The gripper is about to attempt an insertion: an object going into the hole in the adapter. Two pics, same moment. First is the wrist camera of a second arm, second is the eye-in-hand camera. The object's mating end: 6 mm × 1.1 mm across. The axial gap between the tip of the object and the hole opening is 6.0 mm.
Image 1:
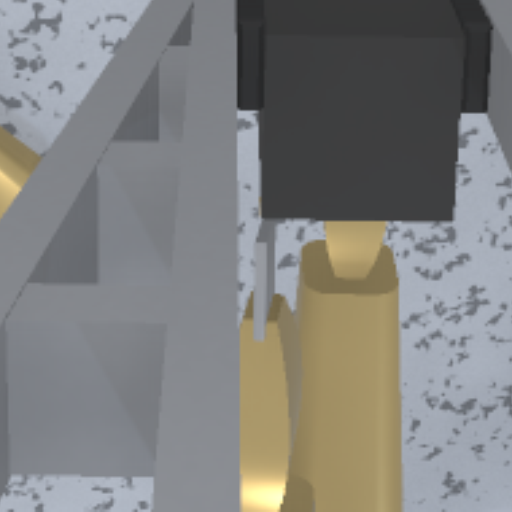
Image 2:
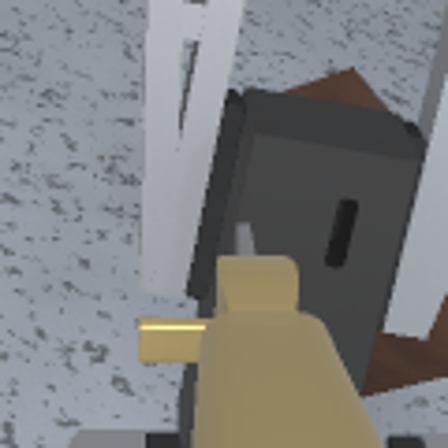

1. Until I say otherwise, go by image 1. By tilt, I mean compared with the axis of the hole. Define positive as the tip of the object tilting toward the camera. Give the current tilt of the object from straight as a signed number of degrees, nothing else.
-2
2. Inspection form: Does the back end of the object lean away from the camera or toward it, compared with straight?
The back end leans 2° toward the camera.
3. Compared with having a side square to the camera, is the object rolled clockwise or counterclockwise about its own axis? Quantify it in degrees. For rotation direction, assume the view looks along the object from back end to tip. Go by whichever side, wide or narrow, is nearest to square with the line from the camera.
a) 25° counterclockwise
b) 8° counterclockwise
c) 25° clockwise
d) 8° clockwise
b
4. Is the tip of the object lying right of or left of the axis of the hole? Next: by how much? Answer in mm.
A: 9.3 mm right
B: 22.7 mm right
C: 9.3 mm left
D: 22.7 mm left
C
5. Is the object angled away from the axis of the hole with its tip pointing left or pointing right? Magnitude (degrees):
0°
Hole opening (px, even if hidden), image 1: (375, 174)
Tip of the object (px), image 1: (265, 226)
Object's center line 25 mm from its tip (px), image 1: (260, 473)
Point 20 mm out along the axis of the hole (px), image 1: (366, 375)
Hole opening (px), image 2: (341, 233)
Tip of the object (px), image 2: (242, 254)
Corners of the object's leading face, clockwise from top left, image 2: (237, 222), (249, 222), (247, 286), (235, 285)
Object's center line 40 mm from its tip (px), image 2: (273, 435)
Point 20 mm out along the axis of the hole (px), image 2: (364, 315)
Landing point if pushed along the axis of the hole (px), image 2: (239, 231)
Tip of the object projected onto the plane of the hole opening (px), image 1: (267, 164)
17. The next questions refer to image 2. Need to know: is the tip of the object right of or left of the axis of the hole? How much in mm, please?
Left, 9.0 mm
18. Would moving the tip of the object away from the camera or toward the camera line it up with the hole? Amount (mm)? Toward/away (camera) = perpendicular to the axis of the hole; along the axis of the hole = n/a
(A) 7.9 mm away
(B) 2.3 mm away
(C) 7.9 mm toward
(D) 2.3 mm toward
B
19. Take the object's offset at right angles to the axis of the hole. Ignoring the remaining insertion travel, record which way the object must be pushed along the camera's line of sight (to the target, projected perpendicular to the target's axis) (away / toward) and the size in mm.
Away, 2.3 mm
